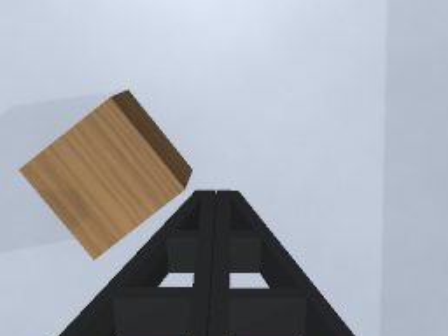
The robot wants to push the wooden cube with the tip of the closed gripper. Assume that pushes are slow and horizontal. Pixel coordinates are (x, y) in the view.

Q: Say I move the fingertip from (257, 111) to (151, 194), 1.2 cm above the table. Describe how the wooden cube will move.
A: It slides, and turns clockwise by about 55° (seen from above).

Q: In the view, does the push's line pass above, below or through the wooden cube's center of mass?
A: Below it

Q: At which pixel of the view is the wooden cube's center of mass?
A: (112, 169)

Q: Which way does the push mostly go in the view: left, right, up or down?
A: left
